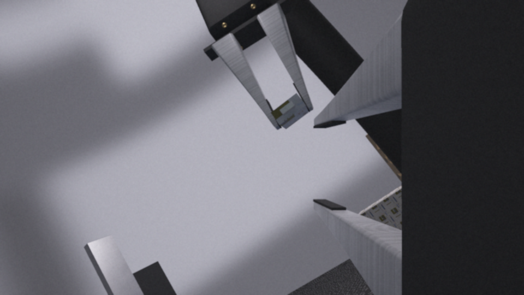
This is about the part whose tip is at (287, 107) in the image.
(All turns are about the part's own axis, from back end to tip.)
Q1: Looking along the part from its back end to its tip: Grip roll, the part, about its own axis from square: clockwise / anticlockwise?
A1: Clockwise

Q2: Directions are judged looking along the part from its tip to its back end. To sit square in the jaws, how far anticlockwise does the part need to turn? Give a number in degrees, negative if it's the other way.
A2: -7.3
